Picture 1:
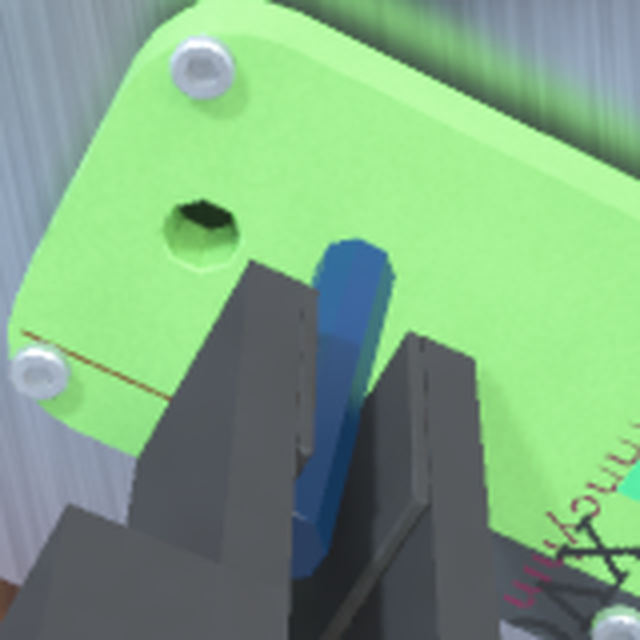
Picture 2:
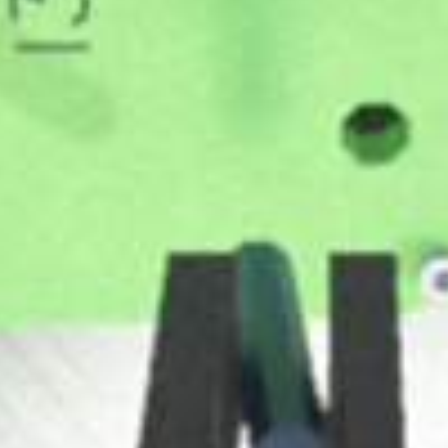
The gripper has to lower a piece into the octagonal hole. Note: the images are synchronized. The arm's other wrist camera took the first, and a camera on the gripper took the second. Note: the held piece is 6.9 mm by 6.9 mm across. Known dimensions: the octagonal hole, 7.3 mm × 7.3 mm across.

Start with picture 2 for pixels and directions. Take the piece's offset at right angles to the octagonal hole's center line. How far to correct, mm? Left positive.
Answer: -13 mm
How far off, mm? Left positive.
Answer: 13 mm
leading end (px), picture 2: (258, 269)
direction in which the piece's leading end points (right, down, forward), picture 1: [0.15, -0.49, 0.86]
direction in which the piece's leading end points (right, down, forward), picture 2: [-0.11, -0.34, 0.93]
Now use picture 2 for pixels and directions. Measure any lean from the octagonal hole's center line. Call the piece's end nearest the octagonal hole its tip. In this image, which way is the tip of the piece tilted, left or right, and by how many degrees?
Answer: Left, 4.0 degrees
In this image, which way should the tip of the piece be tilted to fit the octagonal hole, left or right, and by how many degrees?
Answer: Right, 4.0 degrees
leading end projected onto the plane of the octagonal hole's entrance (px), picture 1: (363, 212)
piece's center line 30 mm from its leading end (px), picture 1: (298, 475)
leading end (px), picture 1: (356, 270)
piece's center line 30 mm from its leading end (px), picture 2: (282, 412)
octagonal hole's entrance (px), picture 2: (374, 132)
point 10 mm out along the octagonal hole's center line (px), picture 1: (187, 290)
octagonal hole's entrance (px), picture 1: (201, 236)
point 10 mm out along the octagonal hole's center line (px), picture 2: (381, 173)
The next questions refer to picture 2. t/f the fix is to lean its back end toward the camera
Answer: false
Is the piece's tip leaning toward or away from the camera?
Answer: It's leaning away from the camera.
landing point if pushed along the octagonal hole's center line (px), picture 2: (257, 221)
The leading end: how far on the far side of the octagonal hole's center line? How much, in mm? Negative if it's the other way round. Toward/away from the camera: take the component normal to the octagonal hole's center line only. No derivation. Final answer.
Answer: 9
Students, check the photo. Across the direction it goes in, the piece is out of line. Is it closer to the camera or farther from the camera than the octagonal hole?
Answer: Farther
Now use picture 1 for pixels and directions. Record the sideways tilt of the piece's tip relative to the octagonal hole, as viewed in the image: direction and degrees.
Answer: Right, 4.7°
